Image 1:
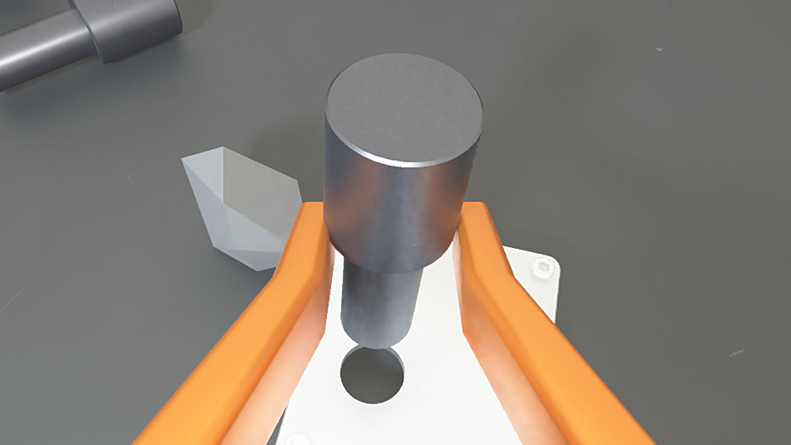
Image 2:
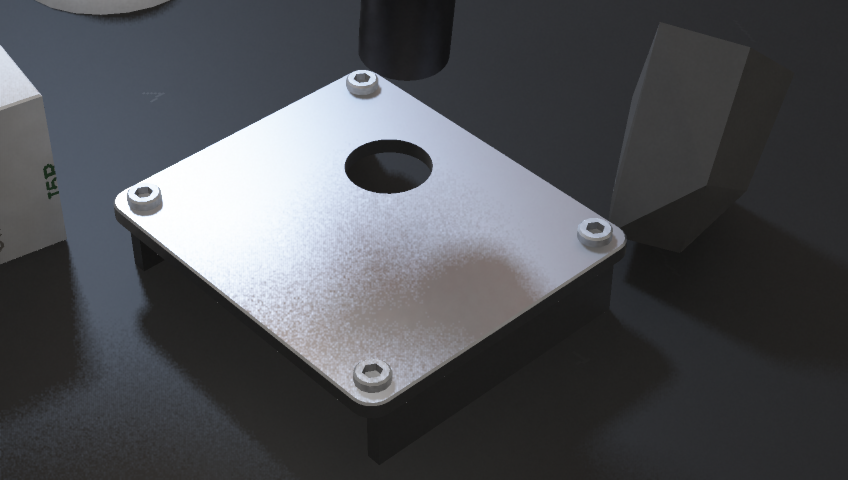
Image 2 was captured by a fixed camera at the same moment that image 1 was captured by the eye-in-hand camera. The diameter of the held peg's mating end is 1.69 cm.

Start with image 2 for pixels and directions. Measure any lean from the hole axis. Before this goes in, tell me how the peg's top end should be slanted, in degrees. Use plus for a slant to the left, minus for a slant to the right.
+4.1°
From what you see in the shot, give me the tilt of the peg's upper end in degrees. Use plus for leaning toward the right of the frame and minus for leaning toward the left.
4.1°
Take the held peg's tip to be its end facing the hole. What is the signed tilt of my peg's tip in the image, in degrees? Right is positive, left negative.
-4.1°
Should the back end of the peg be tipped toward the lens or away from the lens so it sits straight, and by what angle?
Away from the lens, 4.5°
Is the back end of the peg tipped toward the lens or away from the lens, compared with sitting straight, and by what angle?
Toward the lens, 4.5°
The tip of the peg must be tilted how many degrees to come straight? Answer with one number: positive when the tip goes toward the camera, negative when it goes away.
+4.5°
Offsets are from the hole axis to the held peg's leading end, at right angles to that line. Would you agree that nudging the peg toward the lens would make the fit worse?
Yes
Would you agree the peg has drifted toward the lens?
Yes
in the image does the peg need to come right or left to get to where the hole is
left
